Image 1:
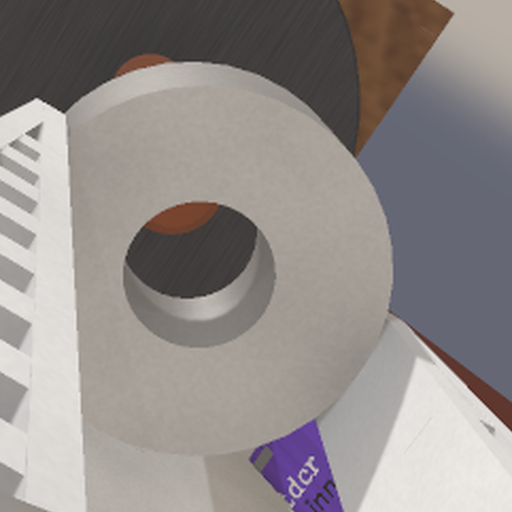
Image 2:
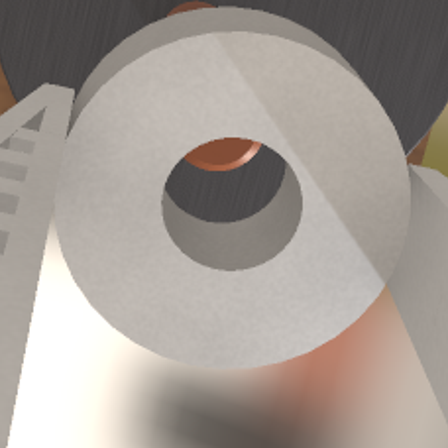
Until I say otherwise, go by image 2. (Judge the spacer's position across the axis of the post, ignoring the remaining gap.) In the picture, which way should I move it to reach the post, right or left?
right

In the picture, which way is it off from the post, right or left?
left

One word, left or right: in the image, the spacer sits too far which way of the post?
left

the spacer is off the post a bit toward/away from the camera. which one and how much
toward, 0.8 mm

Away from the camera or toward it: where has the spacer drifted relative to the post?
Toward it
